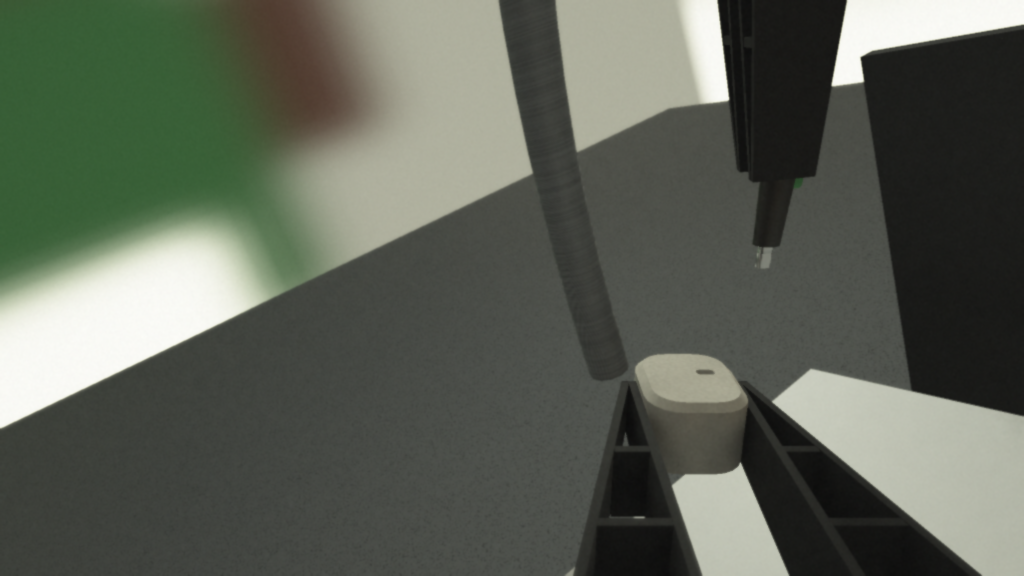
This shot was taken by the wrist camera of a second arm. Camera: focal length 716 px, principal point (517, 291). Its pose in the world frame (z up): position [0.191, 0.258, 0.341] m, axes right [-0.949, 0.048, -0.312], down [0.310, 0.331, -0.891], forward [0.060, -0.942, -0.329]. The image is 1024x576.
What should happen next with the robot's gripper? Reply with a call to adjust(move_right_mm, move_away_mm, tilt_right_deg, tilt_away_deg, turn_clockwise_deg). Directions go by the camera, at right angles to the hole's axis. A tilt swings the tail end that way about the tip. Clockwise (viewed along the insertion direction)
adjust(-9.6, -14.3, -3, 0, 24)
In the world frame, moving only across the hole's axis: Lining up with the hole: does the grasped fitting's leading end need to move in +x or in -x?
+x
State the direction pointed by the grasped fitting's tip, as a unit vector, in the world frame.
[0.35, -0.02, -0.93]
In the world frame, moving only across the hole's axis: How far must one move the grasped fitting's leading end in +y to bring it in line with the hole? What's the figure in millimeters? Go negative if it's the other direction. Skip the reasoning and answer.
9.9
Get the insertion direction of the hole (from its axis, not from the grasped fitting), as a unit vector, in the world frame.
[0.31, 0.00, -0.95]
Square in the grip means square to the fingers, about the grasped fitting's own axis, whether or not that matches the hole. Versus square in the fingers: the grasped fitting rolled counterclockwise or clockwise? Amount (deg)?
Can't tell exactly from this view: somewhere between 20° counterclockwise and 49° counterclockwise. A closer look or another angle would help.
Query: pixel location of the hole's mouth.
(705, 372)
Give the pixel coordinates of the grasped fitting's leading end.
(762, 267)
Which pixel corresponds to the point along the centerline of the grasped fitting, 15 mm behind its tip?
(773, 202)
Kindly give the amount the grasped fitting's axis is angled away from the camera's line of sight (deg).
73°
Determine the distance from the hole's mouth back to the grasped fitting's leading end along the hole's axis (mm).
21.0 mm
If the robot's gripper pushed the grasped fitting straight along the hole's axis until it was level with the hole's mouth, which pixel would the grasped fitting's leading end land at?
(752, 352)
